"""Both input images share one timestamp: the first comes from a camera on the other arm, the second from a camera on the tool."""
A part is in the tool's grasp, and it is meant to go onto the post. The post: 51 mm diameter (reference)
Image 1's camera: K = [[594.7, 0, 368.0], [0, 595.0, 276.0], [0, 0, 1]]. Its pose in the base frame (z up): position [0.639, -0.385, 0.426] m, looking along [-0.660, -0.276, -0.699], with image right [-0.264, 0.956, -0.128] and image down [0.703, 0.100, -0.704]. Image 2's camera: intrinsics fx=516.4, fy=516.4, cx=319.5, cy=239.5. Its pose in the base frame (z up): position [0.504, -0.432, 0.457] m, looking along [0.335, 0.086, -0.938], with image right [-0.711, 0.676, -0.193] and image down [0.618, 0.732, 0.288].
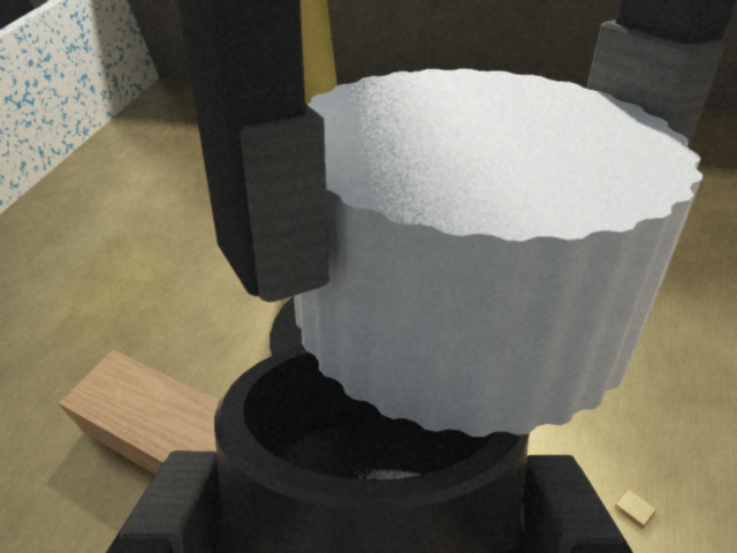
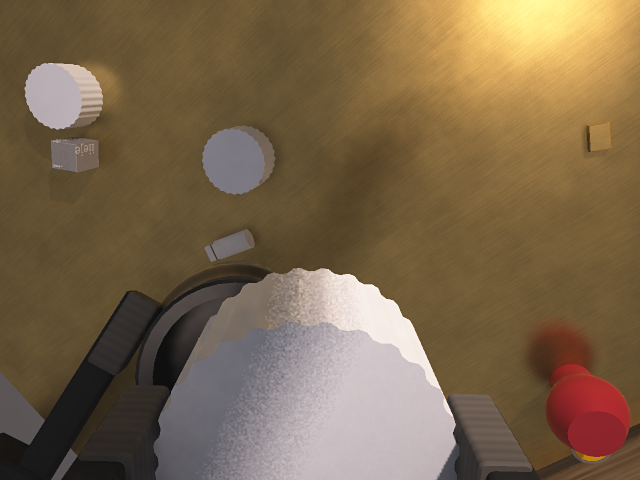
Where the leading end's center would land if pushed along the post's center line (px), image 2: x=303, y=367
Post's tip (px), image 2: x=234, y=374
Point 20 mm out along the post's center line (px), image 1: x=372, y=284
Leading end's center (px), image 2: x=309, y=378
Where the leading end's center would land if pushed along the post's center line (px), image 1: x=456, y=368
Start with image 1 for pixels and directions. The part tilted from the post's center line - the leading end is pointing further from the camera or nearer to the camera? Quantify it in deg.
Further, 17°
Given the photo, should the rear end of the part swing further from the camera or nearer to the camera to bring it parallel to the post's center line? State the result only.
Further
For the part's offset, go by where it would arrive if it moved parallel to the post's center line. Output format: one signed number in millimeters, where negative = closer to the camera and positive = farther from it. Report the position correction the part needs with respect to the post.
-12
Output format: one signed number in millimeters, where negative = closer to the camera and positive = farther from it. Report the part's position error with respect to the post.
12
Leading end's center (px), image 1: x=460, y=304
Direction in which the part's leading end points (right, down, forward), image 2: [0.00, -0.24, 0.97]
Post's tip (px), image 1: x=371, y=398
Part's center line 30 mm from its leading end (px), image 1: x=482, y=143
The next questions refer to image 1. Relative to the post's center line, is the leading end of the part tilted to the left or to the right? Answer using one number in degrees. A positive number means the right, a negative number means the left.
-2
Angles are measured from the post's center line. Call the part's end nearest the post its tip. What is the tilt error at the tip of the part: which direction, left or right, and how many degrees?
Left, 2°
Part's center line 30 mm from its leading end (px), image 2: x=306, y=457
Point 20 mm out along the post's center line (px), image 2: x=232, y=395
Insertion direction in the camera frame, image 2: [-0.15, 0.02, 0.99]
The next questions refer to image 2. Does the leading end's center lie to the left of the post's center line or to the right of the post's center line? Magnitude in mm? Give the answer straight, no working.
Right, 19 mm
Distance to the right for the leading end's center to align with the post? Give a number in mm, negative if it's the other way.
-19
